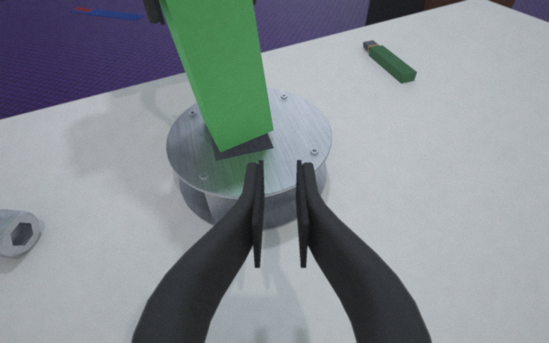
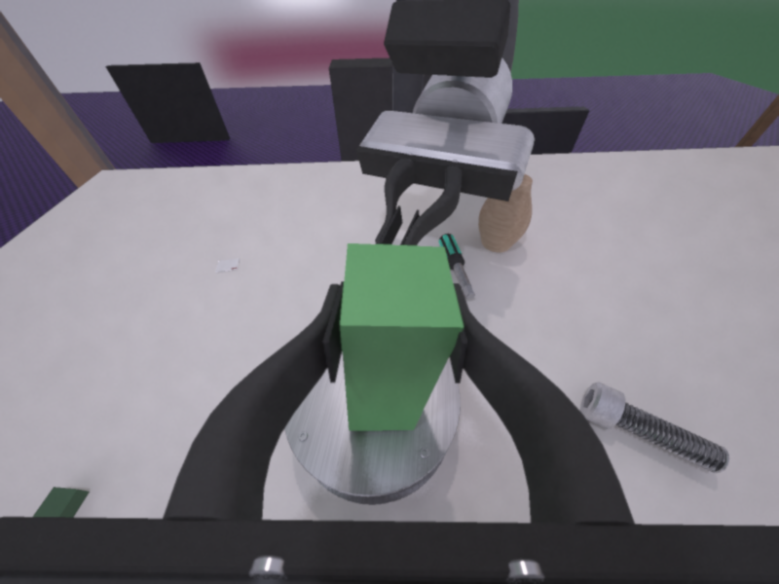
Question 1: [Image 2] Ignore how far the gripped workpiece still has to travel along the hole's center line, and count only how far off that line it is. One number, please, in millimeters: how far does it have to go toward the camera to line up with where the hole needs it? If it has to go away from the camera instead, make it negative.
-6 mm

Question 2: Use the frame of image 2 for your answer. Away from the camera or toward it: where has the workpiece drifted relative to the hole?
Toward it

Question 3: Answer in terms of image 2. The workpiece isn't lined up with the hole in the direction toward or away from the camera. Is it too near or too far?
Too near

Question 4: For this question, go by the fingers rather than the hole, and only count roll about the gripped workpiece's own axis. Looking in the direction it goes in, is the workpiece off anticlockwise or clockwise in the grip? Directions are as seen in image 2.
anticlockwise

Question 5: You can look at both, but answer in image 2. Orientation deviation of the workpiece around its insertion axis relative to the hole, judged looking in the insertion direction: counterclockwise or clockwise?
counterclockwise

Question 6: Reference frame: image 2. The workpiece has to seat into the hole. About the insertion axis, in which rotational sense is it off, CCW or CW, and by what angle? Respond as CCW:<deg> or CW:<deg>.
CCW:9

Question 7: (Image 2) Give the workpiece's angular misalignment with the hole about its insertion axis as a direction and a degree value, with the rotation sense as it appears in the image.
anticlockwise 9 deg

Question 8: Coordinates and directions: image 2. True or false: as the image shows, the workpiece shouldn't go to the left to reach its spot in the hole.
True

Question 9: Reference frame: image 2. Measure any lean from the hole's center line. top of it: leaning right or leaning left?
right

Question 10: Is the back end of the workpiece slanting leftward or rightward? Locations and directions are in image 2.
It slants rightward.

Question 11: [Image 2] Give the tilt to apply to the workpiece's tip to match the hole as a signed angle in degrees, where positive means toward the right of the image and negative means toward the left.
+5°
